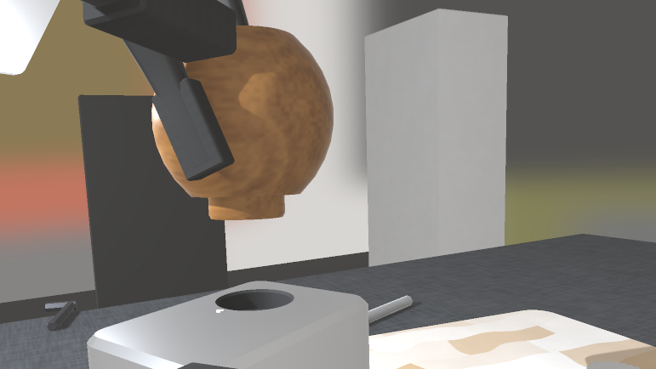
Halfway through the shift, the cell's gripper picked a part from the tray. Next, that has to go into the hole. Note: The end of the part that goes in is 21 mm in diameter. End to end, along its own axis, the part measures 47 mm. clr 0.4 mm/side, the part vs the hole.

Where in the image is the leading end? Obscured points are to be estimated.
(247, 217)

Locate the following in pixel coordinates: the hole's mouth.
(254, 299)

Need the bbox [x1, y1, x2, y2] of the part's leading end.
[211, 214, 283, 220]

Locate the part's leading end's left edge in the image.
(211, 218)

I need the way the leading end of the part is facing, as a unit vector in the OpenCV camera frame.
[0.03, 1.00, 0.09]

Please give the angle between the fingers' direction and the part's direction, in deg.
22

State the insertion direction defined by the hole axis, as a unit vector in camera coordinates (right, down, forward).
[0.04, 0.99, 0.13]

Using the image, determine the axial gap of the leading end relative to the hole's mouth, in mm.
25.2

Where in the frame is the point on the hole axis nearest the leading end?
(250, 214)

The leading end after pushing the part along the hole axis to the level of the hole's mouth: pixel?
(251, 305)

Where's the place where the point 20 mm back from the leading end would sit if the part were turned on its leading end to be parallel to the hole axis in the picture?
(243, 144)

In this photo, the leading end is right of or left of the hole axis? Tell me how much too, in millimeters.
1.0 mm left

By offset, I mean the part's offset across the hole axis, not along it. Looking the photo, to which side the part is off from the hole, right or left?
Left

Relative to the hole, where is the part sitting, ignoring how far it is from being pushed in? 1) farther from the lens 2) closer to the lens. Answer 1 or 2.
2

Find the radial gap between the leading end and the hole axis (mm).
6.5
